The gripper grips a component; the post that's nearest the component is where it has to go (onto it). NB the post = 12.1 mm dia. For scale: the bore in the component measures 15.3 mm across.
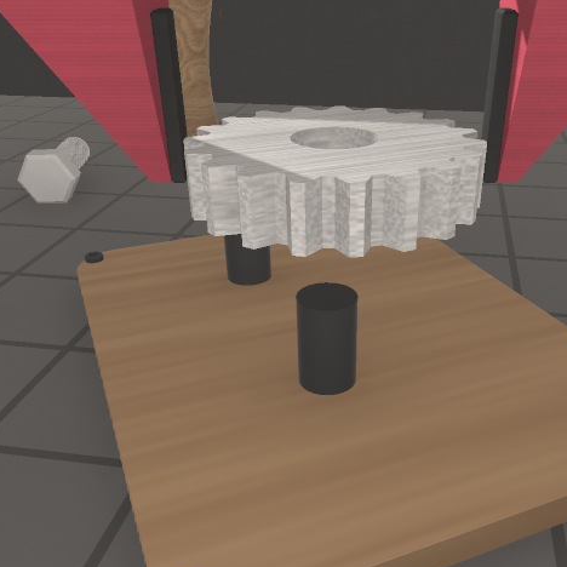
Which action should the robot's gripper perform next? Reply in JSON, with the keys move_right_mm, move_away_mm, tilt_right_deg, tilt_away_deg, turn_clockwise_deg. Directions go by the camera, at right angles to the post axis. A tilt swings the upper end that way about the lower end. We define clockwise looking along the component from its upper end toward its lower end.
{"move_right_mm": -1.5, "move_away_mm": 0.1, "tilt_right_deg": 0, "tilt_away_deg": 0, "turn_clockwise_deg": 0}
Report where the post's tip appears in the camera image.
(326, 296)
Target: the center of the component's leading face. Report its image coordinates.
(334, 199)
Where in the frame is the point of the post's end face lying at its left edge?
(296, 296)
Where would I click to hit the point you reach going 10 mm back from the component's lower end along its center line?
(334, 143)
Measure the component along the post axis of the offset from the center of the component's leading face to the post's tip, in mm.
19.5
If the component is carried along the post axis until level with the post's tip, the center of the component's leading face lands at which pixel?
(334, 296)
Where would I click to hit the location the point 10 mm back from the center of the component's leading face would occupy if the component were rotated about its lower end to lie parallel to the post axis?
(334, 143)
